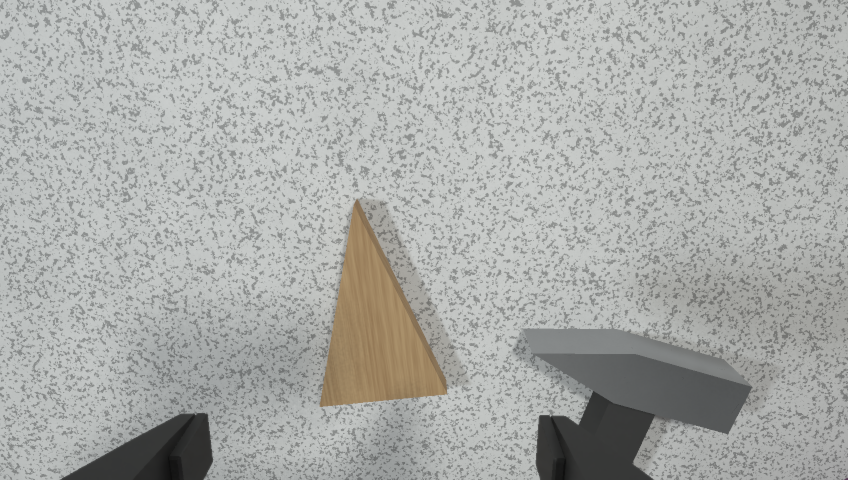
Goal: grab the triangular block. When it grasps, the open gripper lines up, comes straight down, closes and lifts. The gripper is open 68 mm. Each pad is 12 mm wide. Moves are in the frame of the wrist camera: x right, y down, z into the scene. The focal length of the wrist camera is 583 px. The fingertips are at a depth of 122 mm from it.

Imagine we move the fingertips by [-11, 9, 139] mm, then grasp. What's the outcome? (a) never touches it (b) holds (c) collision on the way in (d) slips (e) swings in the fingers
b

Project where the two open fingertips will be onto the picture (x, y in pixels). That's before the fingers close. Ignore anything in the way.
[299, 352] and [451, 353]

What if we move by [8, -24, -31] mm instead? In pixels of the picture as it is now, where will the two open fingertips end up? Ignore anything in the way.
[192, 351] and [630, 353]

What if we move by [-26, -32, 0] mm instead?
[86, 282] and [412, 284]
